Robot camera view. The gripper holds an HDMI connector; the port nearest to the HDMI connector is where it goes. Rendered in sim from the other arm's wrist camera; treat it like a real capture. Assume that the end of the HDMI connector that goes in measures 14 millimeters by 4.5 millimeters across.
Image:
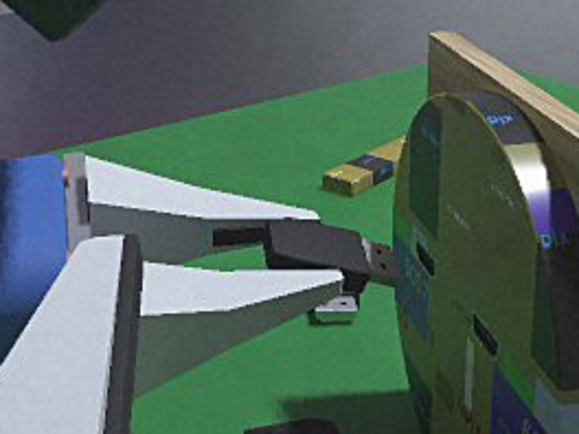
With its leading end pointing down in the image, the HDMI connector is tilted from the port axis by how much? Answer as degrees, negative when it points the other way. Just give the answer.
16
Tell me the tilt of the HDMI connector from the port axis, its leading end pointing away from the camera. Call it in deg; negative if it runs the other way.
6
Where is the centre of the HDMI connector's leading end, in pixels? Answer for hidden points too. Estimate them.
(393, 268)
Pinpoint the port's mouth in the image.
(426, 260)
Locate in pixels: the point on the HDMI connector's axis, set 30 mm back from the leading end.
(283, 246)
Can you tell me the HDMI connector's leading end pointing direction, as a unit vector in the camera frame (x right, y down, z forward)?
[0.94, 0.23, 0.24]
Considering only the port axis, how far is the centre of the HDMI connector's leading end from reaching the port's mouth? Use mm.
9.1 mm
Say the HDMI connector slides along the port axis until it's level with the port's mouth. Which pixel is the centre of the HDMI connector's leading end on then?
(426, 265)
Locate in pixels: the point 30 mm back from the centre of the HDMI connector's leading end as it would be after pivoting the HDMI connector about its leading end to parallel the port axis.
(279, 280)
